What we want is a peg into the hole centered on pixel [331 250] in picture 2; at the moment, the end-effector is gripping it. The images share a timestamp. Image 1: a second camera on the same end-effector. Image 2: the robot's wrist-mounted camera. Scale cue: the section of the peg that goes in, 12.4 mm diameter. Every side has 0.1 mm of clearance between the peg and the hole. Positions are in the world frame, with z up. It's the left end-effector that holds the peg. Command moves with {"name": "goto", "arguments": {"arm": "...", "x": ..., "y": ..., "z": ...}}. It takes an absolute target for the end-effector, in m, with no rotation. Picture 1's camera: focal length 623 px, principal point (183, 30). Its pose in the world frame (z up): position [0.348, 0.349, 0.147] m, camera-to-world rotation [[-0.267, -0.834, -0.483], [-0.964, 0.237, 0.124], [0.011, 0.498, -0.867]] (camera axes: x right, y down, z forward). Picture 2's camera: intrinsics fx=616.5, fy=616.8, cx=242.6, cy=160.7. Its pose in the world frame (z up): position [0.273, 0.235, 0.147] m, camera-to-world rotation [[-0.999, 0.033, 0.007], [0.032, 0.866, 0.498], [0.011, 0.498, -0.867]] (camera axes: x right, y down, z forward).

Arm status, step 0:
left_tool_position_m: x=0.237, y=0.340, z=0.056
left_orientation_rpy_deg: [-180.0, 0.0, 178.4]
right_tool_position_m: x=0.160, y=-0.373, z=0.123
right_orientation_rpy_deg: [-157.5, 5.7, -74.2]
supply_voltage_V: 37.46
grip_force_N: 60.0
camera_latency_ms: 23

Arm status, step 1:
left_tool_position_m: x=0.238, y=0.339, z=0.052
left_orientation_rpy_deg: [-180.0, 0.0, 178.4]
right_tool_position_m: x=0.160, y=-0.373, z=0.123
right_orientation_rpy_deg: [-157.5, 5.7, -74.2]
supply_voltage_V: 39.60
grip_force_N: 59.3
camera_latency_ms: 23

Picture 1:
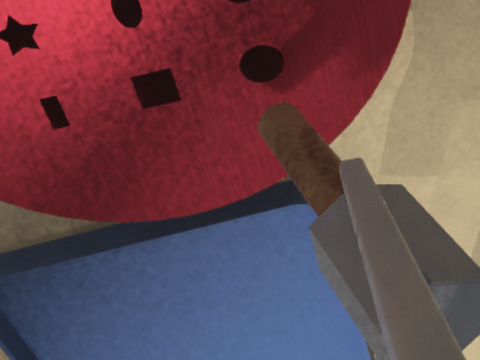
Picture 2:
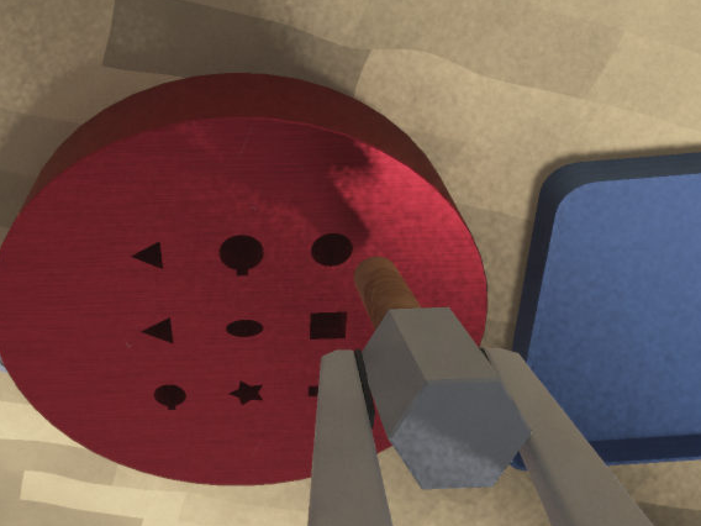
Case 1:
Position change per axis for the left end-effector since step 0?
x=0.001, y=-0.001, z=-0.004
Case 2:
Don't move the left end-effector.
{"name": "goto", "arguments": {"arm": "left", "x": 0.238, "y": 0.339, "z": 0.052}}
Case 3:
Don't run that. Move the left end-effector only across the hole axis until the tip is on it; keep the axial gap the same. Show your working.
Now at x=0.238, y=0.339, z=0.052
Move by x=0.010, y=0.001, z=0.000
x: 0.238 + 0.010 = 0.248
y: 0.339 + 0.001 = 0.340
z: 0.052 + 0.000 = 0.052
Answer: {"name": "goto", "arguments": {"arm": "left", "x": 0.248, "y": 0.340, "z": 0.052}}
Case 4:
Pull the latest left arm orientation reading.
[-180.0, 0.0, 178.4]
